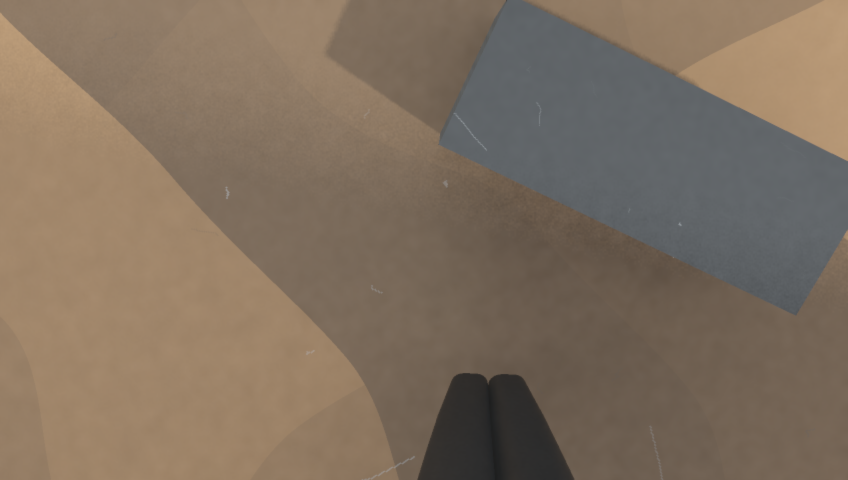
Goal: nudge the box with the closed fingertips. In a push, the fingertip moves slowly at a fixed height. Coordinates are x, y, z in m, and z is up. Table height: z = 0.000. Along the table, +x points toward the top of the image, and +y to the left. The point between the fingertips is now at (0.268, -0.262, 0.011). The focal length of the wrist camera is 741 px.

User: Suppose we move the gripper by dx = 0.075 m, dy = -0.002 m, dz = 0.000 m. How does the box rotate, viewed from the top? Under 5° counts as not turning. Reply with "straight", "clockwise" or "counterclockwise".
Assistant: clockwise

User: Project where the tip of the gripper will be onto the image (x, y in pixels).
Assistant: (506, 15)

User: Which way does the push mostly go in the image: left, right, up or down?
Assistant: up

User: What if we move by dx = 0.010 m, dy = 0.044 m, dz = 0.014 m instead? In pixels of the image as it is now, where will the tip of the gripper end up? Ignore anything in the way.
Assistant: (255, 374)

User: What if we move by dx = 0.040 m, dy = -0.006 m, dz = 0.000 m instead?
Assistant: (519, 204)
